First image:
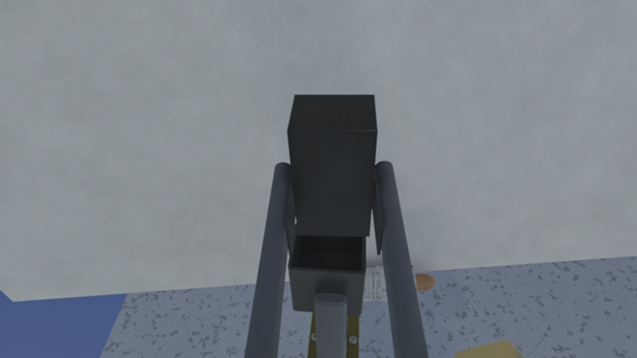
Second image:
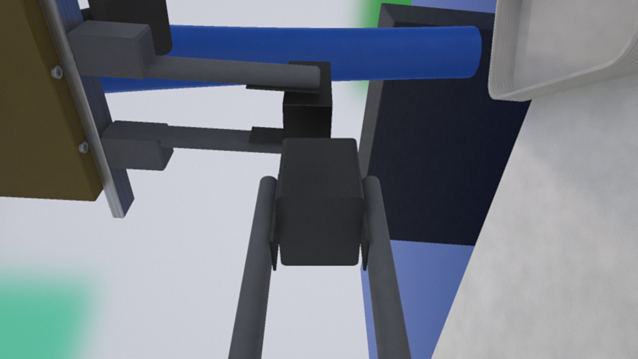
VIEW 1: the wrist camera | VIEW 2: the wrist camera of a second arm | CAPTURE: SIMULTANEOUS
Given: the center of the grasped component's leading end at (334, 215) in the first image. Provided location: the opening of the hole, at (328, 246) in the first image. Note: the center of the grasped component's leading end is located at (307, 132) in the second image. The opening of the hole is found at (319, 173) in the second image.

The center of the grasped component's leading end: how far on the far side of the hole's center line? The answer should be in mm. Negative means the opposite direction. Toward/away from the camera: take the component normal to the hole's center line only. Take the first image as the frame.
-5.2
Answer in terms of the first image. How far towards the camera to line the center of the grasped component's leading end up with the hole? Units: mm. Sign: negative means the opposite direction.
-5.2
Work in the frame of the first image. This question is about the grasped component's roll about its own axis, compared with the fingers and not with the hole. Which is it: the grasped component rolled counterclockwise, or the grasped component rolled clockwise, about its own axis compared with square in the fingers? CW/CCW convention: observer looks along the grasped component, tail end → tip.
Clockwise
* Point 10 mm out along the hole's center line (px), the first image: (328, 229)
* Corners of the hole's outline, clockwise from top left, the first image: (298, 223), (363, 227), (362, 271), (290, 267)
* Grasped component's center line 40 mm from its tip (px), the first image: (333, 121)
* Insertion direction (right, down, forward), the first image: [0.02, 0.75, 0.66]
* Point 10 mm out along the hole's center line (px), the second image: (319, 156)
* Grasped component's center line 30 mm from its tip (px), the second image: (308, 98)
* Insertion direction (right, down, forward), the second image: [0.00, 0.64, -0.77]
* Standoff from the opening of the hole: 23.4 mm
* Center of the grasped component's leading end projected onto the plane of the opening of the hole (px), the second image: (305, 167)
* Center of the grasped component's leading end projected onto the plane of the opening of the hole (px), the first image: (333, 256)
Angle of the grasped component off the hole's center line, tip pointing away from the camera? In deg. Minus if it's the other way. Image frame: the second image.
-0.9
